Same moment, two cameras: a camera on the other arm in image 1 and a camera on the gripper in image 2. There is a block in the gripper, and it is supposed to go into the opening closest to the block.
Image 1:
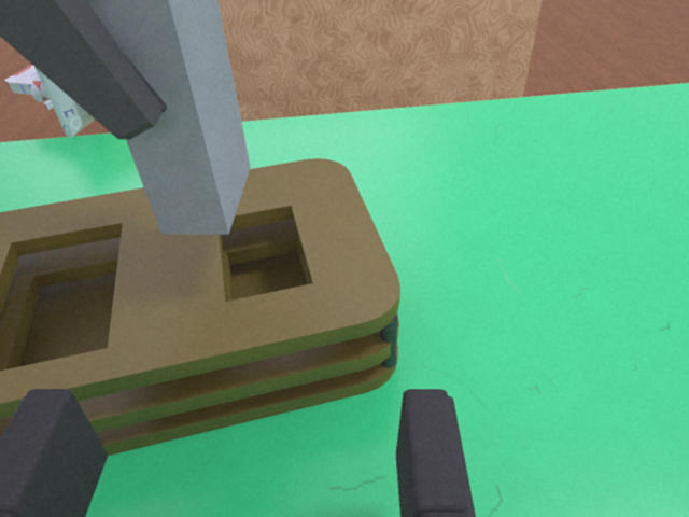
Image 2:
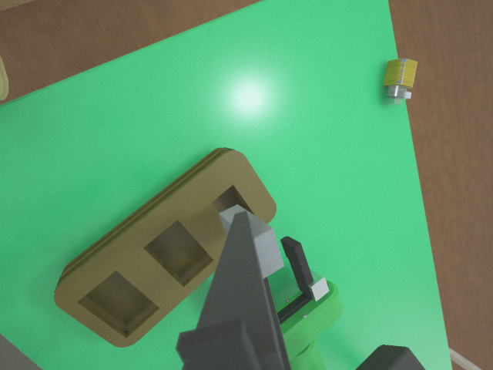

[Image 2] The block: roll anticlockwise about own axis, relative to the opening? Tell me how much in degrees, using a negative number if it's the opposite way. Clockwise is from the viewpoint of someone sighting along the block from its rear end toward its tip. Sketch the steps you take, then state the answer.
Across its tip, its midline runs from (224, 229) to (242, 220)
Matched to the opening, that would run from (225, 231) to (241, 217)
So it's rolled about 16° clockwise
Answer: -16
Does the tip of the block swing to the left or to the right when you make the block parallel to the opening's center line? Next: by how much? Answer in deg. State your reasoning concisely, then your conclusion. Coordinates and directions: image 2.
Tip at (233, 224)
50 mm back along its center line: (261, 248)
If it were straight, that would be at (261, 248)
The difference has a component of 0.3 px to the right
At about 1.31 px/mm, that's 0.3 / 1.31 = 0.2 mm
Its rear end leans asin(0.2 / 50) = 0° that way
Answer: 0°
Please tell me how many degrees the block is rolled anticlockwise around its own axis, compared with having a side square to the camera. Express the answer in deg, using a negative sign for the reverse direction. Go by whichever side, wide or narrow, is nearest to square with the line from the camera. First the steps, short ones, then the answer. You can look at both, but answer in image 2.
Across its tip, its midline runs from (224, 229) to (242, 220)
Square to the camera, that would run from (226, 232) to (240, 216)
So it's rolled about 26° clockwise
Answer: -26
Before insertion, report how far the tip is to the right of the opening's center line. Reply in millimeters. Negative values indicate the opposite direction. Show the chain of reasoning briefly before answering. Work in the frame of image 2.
Tip at (233, 224), opening at (233, 208)
Gap along the axis ≈ 21.9 mm
Pushed straight in, it lands at (224, 216)
Its miss has a component of 9.4 px to the left
Scale that way ≈ 1.01 px/mm
Offset = 9.4 / 1.01 = 9.3 mm
Answer: -9.3
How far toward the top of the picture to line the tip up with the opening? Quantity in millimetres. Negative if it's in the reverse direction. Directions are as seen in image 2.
6.3
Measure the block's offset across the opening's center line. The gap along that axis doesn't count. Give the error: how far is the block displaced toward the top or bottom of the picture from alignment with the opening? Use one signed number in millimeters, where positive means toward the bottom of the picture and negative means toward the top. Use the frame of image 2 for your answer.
+6.3 mm
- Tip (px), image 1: (209, 199)
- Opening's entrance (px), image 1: (261, 248)
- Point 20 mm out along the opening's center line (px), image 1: (250, 197)
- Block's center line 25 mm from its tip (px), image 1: (187, 117)
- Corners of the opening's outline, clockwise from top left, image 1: (217, 219), (291, 205), (313, 283), (225, 301)
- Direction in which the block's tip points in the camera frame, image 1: [0.04, 0.73, 0.68]
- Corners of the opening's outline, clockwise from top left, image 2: (211, 202), (233, 184), (254, 214), (234, 232)
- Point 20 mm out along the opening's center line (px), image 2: (242, 215)
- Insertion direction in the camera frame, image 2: [-0.42, -0.20, 0.88]
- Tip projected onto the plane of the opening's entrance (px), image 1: (225, 255)
